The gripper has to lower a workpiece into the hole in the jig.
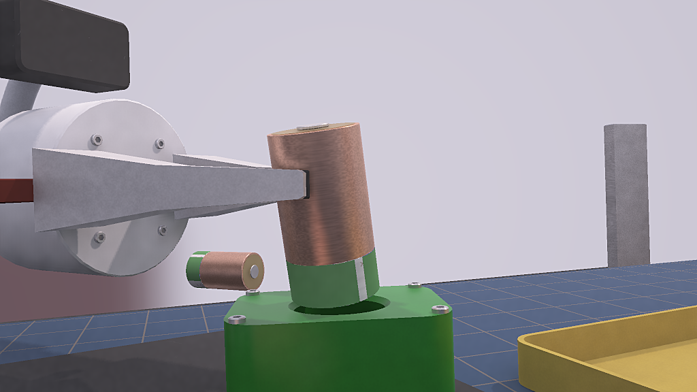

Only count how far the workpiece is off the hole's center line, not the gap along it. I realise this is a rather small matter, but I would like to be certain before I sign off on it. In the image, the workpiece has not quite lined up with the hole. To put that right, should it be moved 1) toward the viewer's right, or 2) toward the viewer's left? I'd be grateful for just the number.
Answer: 1
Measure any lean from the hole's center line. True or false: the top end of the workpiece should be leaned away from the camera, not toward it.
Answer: True
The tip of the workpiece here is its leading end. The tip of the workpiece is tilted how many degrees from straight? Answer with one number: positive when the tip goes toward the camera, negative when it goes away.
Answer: -9°
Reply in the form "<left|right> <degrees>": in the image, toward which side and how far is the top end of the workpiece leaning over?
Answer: left 5
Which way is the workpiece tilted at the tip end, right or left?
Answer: Right
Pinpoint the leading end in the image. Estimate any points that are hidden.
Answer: (335, 291)
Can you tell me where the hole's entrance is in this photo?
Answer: (339, 303)
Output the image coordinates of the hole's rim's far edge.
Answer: (338, 294)
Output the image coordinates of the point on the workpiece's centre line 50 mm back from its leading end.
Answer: (317, 159)
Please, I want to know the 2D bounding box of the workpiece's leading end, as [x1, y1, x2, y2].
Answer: [292, 276, 379, 309]
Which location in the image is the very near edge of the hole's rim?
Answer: (339, 313)
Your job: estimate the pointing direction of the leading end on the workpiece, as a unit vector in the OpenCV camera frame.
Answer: [0.13, 0.98, 0.18]
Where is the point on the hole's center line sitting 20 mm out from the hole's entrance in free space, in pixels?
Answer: (337, 250)
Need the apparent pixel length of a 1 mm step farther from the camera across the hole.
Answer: 0.5
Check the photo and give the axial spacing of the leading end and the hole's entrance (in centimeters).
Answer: 0.47 cm
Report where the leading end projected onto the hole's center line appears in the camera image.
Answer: (338, 290)
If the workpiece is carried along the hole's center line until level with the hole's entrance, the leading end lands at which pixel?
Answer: (336, 304)
